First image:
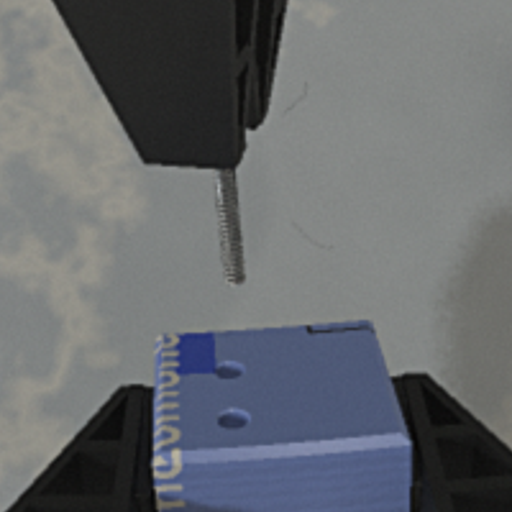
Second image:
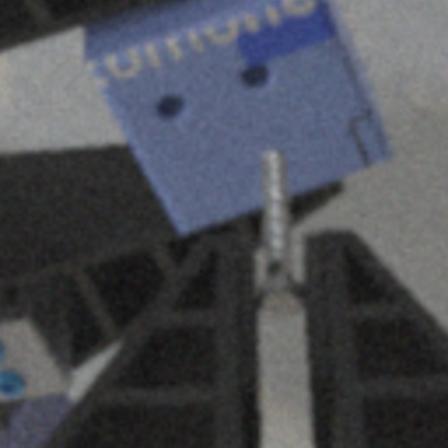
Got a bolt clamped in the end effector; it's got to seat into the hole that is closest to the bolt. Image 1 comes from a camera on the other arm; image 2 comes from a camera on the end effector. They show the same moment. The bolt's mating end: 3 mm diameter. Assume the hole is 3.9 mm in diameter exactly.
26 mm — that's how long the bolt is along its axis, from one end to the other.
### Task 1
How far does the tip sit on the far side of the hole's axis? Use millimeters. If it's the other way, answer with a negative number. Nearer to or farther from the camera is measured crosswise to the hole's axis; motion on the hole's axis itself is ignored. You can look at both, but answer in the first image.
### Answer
-0.2
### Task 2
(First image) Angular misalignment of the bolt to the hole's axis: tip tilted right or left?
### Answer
right
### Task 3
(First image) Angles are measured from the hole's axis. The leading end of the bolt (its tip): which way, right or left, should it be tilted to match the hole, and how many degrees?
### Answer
Left, 1.8°
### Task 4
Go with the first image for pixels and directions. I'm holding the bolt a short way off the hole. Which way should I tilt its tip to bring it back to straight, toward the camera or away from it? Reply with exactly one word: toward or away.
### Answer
toward
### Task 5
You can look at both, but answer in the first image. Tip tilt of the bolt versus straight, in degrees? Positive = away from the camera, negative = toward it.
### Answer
+4.9°
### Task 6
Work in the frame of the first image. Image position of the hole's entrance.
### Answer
[228, 369]
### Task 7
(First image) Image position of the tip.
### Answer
[234, 280]
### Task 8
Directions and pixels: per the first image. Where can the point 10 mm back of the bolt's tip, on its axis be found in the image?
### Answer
[228, 217]
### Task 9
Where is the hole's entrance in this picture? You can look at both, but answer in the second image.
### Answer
[257, 77]
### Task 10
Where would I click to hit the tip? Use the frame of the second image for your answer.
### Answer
[274, 158]
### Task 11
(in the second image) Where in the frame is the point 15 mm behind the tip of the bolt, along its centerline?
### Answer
[278, 241]
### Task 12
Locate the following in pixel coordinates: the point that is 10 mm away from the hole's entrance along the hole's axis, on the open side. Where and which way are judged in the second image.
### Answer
[266, 125]
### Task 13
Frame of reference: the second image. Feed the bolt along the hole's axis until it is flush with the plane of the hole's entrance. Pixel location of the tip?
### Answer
[260, 87]
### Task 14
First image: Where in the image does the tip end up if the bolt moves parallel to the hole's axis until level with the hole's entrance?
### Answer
[240, 369]
